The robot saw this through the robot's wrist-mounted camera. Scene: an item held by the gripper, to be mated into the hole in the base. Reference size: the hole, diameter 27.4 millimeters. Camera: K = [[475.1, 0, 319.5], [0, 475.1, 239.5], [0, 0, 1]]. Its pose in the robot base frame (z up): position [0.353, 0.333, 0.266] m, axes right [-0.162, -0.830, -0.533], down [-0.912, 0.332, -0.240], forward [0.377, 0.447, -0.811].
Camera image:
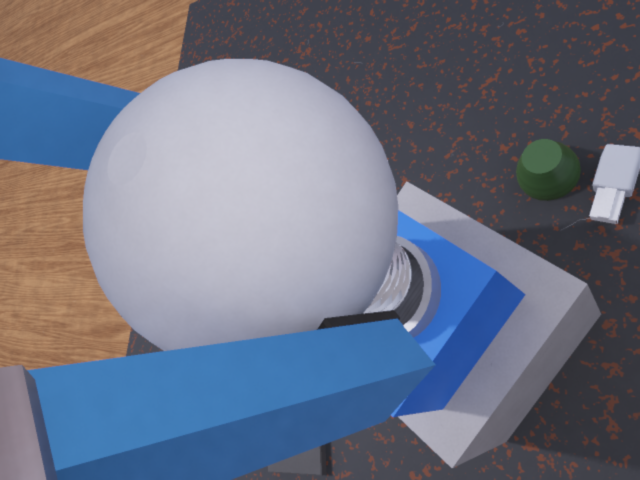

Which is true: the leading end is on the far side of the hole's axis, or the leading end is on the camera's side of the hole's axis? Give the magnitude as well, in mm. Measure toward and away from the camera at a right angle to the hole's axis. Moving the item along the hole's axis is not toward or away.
far side, 2.3 mm

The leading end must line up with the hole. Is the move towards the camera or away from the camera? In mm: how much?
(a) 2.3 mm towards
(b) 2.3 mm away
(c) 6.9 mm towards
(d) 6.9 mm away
a

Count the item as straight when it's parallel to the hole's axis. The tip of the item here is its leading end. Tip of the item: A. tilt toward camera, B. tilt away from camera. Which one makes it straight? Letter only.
A

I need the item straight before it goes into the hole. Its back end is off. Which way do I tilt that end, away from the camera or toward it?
Away from the camera.

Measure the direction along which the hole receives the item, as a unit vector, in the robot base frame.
[0.00, 0.00, -1.00]

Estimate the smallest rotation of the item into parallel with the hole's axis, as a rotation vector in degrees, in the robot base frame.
[-3, 0, 0]

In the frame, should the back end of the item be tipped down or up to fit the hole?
down

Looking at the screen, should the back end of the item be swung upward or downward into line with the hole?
downward

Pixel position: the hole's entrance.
[379, 286]

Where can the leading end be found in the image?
[371, 276]

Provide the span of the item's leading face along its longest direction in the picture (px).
80 px

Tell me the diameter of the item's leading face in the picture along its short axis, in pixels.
73 px

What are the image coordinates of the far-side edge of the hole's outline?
[342, 272]

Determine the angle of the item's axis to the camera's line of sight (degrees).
26°

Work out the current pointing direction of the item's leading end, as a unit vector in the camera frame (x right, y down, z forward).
[0.49, 0.26, 0.84]

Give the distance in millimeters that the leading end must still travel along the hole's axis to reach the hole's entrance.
2.2 mm

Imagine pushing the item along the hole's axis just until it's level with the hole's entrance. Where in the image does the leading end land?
[374, 278]

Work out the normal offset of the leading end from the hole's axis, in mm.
3.0 mm
